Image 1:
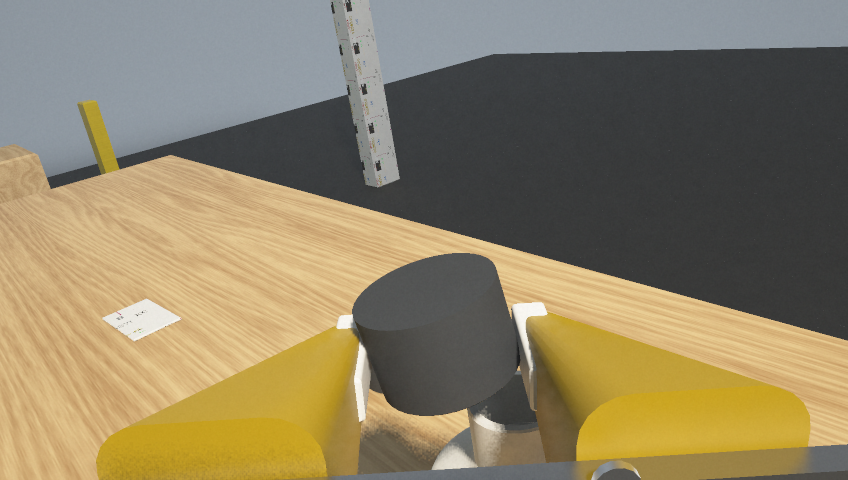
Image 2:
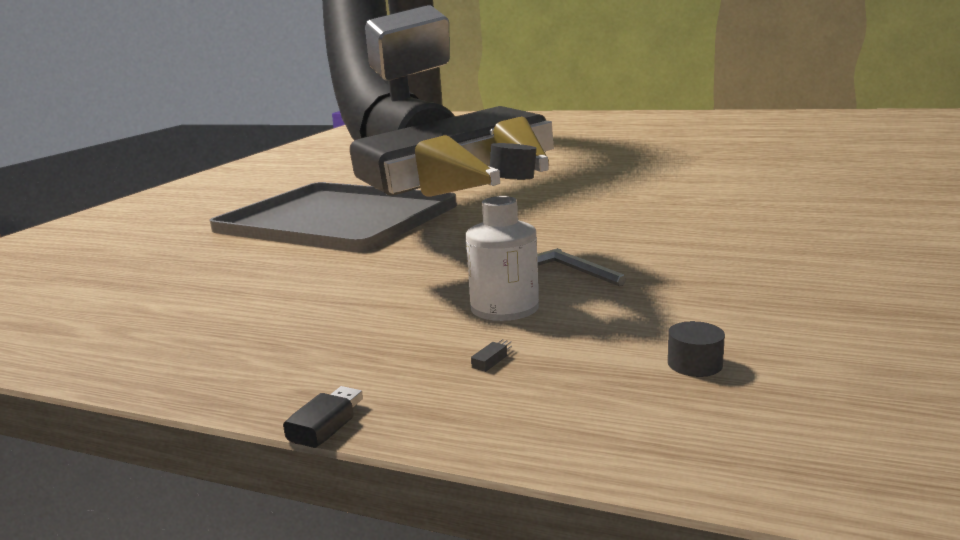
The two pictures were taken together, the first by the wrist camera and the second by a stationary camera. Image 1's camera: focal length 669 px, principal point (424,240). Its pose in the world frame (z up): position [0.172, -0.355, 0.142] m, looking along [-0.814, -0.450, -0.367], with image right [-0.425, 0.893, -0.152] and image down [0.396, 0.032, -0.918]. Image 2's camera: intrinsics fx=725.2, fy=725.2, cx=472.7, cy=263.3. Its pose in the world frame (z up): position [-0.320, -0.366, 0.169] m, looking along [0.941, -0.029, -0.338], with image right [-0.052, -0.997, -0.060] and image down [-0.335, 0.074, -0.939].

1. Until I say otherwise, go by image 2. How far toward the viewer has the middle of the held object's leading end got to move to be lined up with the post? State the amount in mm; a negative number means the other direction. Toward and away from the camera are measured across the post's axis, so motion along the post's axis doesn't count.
9.9
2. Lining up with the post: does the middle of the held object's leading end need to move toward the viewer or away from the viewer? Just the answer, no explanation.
toward
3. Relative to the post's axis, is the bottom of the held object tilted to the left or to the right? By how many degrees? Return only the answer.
7.4 deg left
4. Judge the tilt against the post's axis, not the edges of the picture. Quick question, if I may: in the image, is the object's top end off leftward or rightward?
It is off 7.4° rightward.
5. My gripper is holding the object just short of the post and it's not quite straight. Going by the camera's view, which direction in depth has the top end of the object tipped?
Away from the camera
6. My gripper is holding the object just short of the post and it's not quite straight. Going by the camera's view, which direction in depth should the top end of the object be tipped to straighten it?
Toward the camera
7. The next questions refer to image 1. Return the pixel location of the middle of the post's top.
(517,398)
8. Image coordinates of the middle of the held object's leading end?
(451,369)
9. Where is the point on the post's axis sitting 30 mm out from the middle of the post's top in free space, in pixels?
(500,254)
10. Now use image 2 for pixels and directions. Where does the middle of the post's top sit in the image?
(499,200)
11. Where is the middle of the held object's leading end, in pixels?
(511,176)
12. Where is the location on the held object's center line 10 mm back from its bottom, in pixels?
(512,158)
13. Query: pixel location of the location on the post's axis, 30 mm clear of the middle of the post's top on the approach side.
(496,147)
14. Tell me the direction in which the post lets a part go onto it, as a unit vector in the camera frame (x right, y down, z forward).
[0.06, 0.94, 0.34]
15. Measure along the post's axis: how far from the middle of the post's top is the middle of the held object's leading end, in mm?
11.3 mm
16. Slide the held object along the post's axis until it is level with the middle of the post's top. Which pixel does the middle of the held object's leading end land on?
(512,195)
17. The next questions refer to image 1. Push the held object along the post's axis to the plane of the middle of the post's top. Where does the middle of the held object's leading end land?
(459,421)
